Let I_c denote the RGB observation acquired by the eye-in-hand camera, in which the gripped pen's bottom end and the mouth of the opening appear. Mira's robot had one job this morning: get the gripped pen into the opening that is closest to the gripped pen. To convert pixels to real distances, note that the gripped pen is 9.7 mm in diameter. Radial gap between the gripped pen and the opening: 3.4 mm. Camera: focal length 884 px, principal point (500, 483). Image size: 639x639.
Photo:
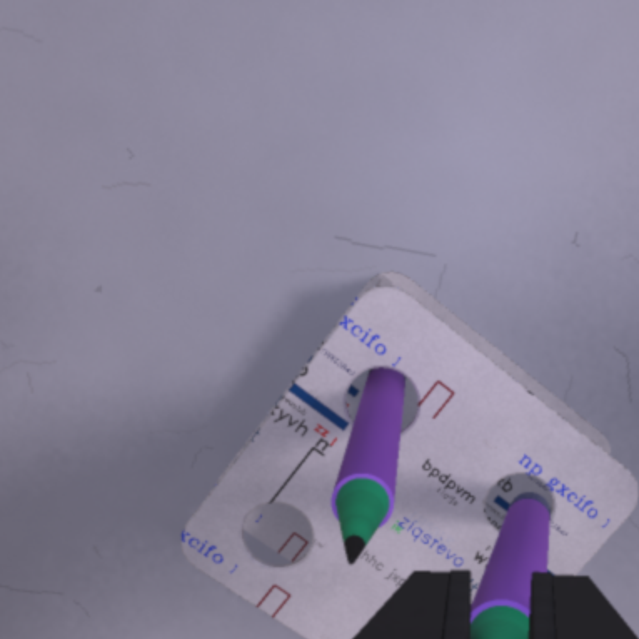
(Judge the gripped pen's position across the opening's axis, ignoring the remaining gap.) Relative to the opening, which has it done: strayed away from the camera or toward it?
toward
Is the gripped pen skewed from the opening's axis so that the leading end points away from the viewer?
Yes
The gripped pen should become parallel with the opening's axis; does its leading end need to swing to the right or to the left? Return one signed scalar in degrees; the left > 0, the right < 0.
5
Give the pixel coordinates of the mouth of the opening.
(519, 507)
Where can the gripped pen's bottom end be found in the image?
(529, 512)
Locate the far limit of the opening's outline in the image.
(529, 537)
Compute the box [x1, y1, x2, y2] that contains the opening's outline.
[485, 474, 553, 539]
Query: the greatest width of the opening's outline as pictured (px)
69 px
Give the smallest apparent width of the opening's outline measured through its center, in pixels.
64 px
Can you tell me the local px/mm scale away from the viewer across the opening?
3.9
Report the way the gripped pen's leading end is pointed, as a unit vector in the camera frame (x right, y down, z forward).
[0.06, -0.12, 0.99]
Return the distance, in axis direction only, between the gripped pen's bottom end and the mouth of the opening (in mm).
8 mm
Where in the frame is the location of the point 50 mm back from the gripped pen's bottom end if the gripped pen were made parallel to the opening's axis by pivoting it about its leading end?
(561, 609)
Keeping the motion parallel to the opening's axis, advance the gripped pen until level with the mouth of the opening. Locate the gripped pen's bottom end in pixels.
(525, 501)
